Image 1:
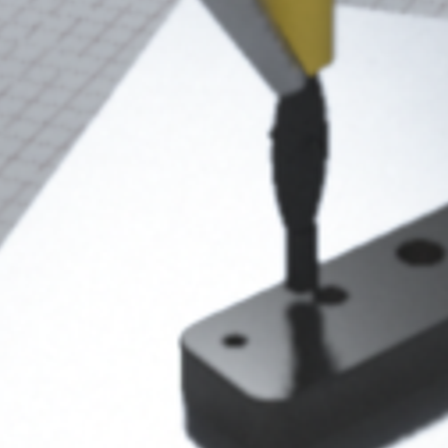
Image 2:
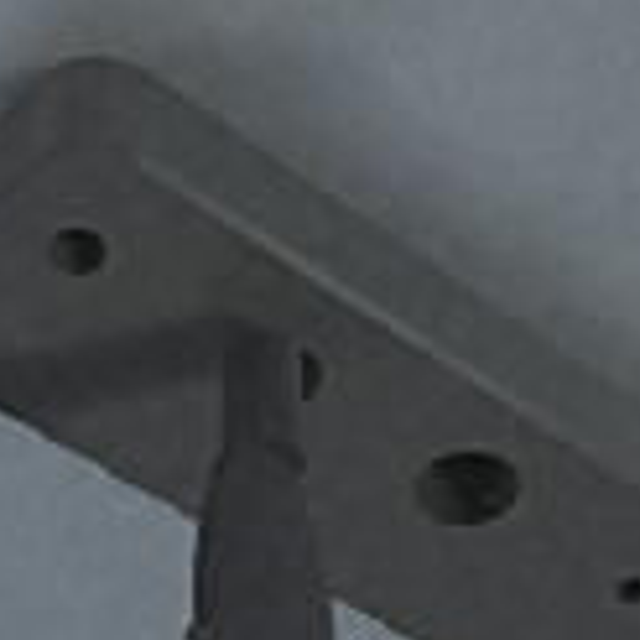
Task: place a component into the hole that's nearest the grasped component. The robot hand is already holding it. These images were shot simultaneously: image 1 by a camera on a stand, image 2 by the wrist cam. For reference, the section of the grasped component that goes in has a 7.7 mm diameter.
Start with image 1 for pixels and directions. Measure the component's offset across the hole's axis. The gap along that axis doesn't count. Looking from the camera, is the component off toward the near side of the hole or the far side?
Near side
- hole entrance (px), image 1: (330, 295)
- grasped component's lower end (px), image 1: (301, 284)
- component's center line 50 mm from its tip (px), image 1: (299, 72)
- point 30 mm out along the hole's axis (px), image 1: (330, 171)
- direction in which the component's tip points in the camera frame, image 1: [0.00, 0.90, 0.44]
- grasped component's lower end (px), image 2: (260, 357)
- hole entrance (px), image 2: (282, 377)
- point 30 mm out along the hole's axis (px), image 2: (289, 605)
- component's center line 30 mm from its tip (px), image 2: (264, 592)
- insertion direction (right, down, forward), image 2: [0.00, -0.73, 0.68]
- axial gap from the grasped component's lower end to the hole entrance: 0.0035 m
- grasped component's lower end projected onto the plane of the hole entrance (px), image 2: (260, 333)
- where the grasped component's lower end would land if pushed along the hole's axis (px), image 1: (301, 298)
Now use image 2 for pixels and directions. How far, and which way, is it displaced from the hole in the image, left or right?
2.1 mm left
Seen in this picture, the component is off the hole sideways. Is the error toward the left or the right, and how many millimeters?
Toward the left, 2.1 mm
